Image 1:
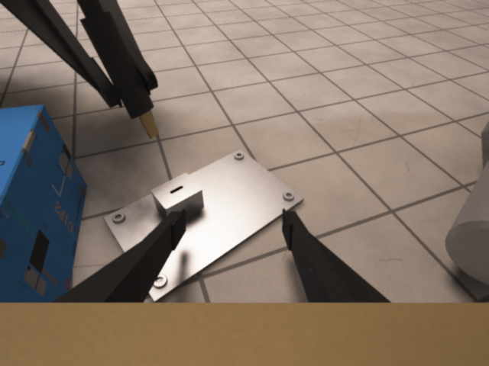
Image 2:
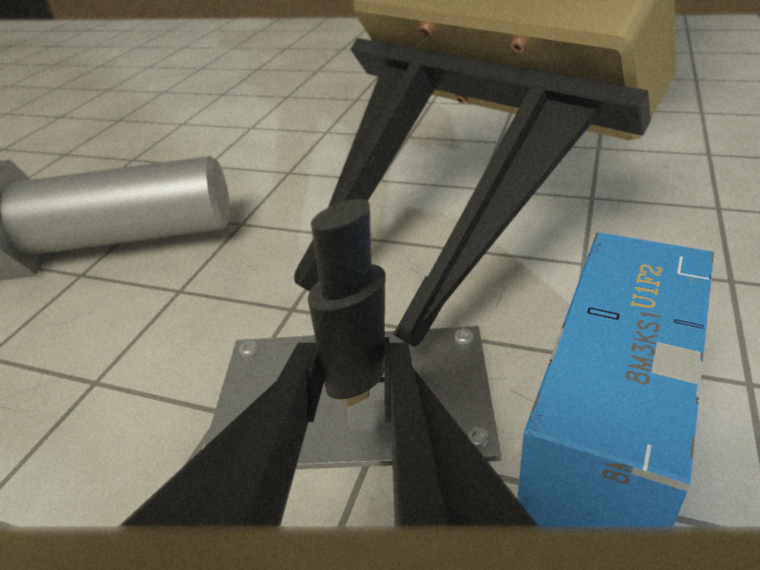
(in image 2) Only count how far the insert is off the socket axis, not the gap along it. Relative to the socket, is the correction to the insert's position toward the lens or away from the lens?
Away from the lens
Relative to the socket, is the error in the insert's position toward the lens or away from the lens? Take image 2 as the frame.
Toward the lens
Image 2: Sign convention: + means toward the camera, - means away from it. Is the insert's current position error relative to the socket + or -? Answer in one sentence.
The error is +.
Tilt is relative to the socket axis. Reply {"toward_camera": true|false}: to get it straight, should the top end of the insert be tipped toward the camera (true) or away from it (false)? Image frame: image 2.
{"toward_camera": false}
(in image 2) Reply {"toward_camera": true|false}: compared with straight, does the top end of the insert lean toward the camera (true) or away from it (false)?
{"toward_camera": true}
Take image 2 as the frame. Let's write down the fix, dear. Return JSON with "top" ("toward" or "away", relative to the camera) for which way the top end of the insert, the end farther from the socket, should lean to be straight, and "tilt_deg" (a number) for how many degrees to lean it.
{"top": "away", "tilt_deg": 20.0}
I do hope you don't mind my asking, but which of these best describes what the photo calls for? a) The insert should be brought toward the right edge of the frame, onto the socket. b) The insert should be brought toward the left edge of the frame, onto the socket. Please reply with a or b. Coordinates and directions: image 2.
a
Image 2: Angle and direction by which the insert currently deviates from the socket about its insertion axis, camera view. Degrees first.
27.7° counterclockwise
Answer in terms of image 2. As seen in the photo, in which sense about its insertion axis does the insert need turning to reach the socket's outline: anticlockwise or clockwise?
clockwise
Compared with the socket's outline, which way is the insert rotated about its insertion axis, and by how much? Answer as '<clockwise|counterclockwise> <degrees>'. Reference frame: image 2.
counterclockwise 27.7
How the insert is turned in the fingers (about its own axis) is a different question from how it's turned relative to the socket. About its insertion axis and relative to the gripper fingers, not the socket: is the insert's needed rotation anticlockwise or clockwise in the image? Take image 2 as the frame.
clockwise
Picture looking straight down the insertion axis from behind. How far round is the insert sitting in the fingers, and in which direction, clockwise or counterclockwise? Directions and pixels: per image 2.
27.7° counterclockwise
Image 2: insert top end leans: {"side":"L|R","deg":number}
{"side":"R","deg":2.5}
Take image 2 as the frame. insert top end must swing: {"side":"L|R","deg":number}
{"side":"L","deg":2.5}
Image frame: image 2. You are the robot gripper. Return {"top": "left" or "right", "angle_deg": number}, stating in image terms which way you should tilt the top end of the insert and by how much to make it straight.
{"top": "left", "angle_deg": 2.5}
